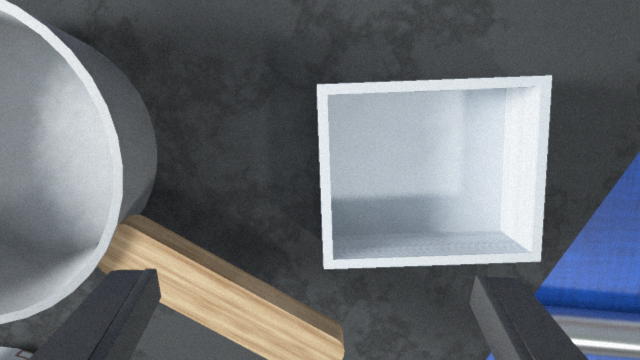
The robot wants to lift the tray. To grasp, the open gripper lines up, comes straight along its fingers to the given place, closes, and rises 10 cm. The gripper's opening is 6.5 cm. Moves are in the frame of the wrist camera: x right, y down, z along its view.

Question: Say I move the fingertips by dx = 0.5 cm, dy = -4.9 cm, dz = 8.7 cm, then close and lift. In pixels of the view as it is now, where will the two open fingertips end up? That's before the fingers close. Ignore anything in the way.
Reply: [250, 112] and [407, 116]

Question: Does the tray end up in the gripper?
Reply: Yes.
